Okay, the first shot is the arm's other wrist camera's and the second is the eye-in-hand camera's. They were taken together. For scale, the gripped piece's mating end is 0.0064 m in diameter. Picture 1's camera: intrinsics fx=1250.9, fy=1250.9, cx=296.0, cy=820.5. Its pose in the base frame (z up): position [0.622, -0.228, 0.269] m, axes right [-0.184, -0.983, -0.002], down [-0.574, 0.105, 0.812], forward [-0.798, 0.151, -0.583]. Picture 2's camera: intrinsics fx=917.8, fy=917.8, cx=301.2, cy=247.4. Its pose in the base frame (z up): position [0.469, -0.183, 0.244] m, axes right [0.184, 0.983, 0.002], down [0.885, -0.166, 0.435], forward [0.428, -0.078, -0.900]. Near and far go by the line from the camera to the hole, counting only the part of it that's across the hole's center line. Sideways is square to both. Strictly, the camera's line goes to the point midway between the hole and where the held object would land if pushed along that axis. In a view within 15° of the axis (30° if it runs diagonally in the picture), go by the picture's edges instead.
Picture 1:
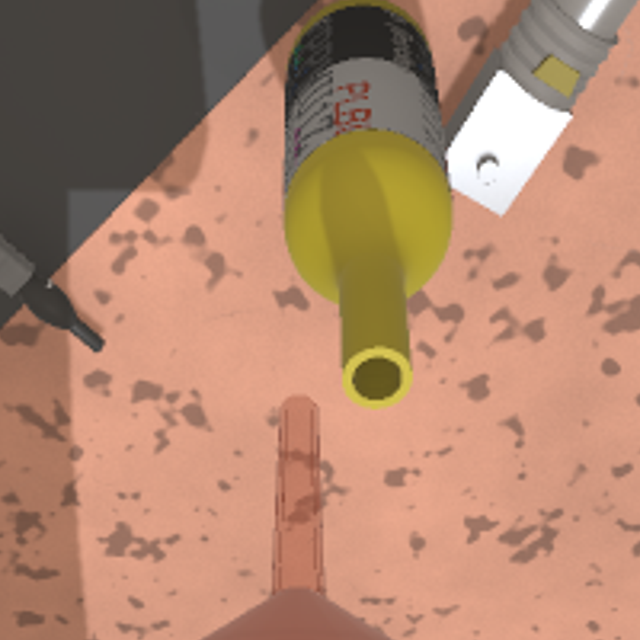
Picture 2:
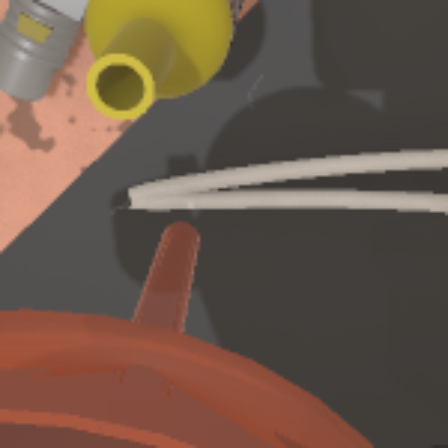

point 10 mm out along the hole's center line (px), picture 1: (379, 419)
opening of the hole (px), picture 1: (377, 379)
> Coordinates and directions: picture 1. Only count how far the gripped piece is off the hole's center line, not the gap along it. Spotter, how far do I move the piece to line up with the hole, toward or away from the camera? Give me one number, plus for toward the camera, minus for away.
-14.6 mm
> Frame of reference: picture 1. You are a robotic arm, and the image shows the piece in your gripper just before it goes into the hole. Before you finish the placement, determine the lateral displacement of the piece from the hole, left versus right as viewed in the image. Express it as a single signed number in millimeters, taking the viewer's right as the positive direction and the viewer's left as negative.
-11.4 mm
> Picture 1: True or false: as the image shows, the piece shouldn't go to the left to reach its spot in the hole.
True
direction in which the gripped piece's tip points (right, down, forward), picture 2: [0.00, -0.43, 0.90]
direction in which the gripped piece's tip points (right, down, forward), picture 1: [0.00, -0.82, 0.58]
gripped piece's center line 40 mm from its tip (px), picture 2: (136, 404)
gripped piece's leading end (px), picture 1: (299, 411)
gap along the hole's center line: 27.2 mm
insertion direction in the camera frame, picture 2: [0.00, -0.44, 0.90]
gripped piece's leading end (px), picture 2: (181, 238)
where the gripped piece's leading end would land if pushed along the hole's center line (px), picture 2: (200, 169)
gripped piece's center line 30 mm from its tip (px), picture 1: (298, 568)
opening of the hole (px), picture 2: (120, 87)
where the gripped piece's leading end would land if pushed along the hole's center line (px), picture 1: (299, 295)
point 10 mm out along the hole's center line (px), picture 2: (108, 105)
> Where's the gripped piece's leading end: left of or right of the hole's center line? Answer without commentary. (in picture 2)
right
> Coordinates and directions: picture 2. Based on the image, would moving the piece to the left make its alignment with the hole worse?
No
